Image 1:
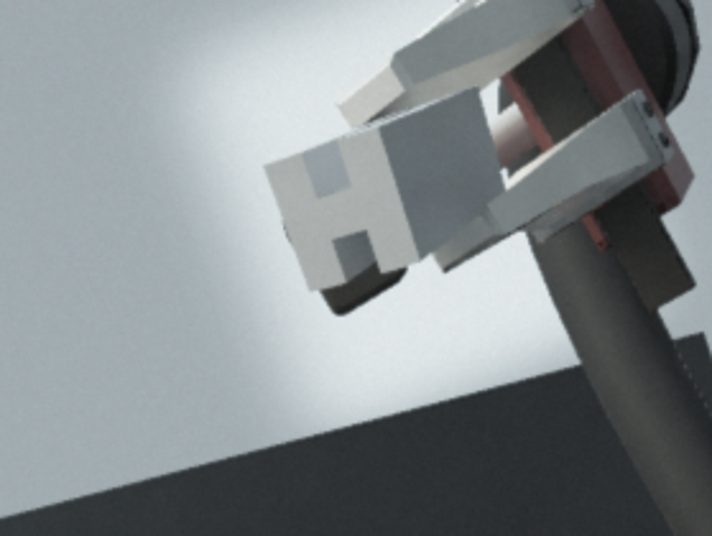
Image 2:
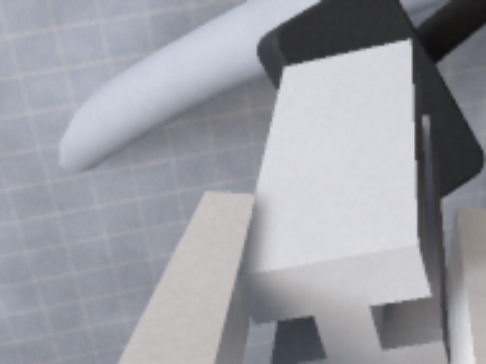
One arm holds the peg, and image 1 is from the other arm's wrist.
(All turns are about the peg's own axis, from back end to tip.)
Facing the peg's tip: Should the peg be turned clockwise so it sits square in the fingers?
no
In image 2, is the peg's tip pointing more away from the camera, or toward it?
away
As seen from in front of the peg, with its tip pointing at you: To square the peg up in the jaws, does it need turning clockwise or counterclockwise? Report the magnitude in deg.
counterclockwise, 17 deg
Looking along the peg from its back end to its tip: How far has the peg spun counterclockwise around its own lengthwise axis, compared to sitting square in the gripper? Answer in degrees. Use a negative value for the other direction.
17
